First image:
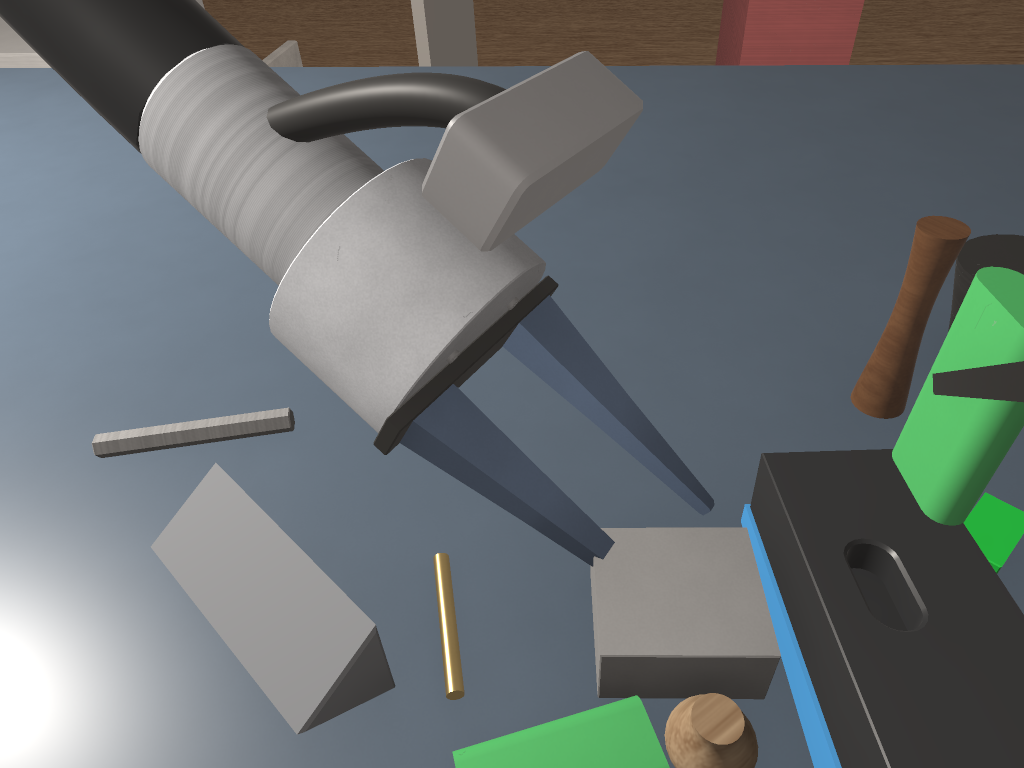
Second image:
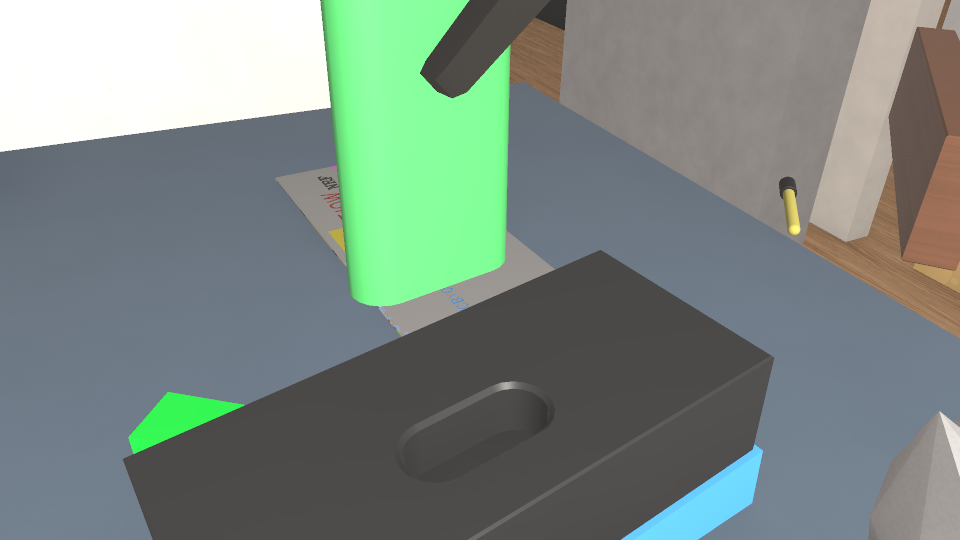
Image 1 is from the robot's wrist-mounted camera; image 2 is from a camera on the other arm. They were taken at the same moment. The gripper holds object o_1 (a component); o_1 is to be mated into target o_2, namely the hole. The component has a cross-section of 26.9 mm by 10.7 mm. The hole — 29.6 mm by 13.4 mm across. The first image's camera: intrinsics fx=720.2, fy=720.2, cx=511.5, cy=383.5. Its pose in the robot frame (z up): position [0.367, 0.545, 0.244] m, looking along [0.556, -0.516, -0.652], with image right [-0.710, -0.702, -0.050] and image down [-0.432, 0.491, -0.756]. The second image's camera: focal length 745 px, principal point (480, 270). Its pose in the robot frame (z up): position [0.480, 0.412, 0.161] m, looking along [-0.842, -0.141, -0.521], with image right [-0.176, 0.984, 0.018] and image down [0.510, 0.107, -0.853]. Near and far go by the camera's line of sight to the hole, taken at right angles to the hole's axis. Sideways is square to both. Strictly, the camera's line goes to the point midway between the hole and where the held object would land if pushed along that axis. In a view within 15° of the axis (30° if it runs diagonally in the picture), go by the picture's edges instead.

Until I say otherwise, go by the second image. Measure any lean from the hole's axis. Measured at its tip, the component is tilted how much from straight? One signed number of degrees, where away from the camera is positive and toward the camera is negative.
-4°
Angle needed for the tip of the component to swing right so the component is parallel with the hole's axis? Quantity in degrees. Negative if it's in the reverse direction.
3
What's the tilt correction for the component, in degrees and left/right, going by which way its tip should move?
3° right
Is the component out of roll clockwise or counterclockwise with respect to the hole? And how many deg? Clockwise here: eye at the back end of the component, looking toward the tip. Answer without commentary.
1 deg counterclockwise
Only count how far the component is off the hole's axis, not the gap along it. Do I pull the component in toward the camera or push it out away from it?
Pull it in toward the camera, 1 mm.
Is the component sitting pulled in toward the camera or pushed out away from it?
Pushed out away from the camera, 1 mm.
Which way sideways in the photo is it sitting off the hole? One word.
left
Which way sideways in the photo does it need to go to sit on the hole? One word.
right
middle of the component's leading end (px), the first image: (927, 483)
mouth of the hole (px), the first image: (884, 582)
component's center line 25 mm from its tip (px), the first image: (966, 411)
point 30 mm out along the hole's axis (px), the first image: (914, 507)
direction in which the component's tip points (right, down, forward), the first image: [0.02, 0.76, 0.65]
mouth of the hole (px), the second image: (477, 428)
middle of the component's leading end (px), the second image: (430, 271)
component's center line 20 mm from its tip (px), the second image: (425, 151)
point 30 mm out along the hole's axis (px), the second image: (469, 294)
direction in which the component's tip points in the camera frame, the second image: [0.00, 0.87, 0.50]
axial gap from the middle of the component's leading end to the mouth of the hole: 34 mm
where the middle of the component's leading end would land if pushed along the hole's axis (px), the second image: (444, 426)
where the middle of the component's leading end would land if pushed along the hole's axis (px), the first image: (892, 569)
